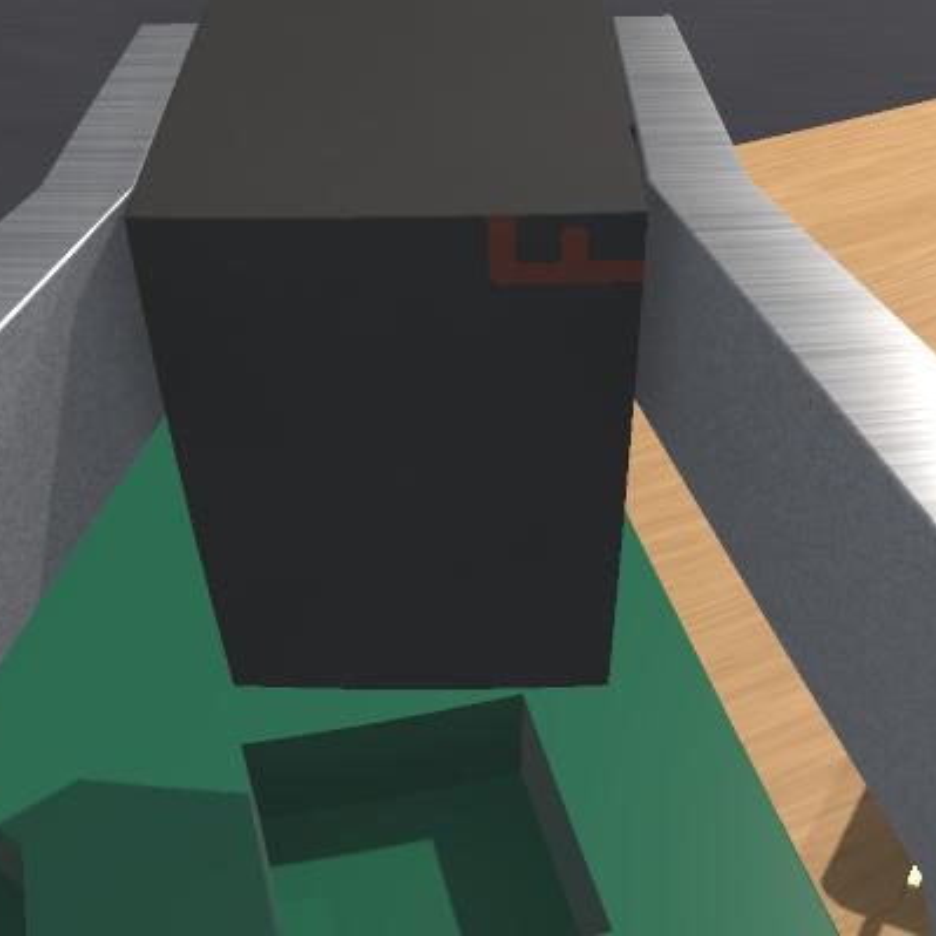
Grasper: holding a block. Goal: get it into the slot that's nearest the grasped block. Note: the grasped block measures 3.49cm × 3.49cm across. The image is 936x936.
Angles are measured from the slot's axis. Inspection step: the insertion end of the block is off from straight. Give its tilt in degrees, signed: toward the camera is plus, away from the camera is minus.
-2°

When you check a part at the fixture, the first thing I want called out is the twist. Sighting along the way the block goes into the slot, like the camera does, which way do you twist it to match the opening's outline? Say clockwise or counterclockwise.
counterclockwise

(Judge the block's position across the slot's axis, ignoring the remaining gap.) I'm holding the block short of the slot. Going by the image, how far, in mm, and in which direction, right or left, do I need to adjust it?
3 mm, left

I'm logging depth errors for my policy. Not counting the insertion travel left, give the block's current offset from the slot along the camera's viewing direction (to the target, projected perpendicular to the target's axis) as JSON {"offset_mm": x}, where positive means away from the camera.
{"offset_mm": 12}

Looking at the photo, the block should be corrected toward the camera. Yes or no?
Yes

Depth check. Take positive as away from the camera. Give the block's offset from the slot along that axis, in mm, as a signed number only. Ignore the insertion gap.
+12
